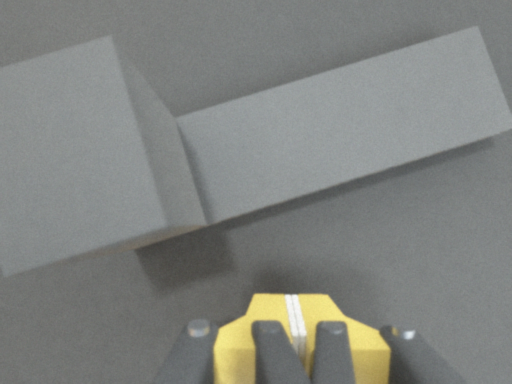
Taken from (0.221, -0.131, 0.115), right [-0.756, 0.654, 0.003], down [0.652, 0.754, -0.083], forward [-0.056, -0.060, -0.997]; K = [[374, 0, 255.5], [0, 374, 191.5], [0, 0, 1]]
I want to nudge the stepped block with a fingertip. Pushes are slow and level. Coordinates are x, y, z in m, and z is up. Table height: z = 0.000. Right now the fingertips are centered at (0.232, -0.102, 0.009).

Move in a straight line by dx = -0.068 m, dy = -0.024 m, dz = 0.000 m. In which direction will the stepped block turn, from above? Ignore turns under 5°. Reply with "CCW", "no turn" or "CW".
CCW
